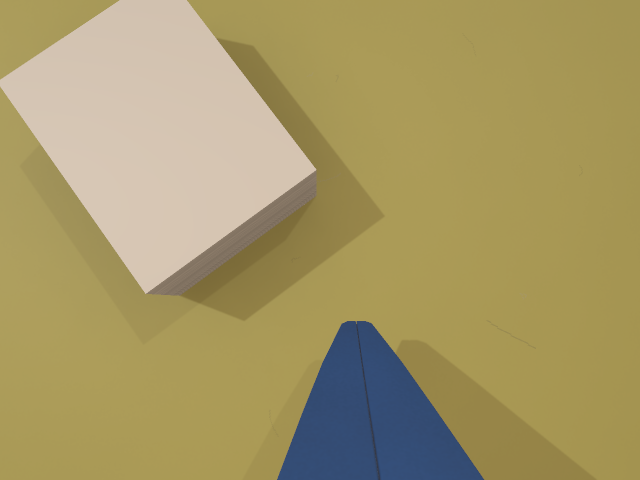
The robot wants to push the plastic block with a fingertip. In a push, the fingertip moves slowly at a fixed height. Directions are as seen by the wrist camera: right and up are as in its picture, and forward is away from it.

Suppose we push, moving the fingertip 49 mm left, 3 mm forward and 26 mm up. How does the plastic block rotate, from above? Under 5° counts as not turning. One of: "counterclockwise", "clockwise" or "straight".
clockwise
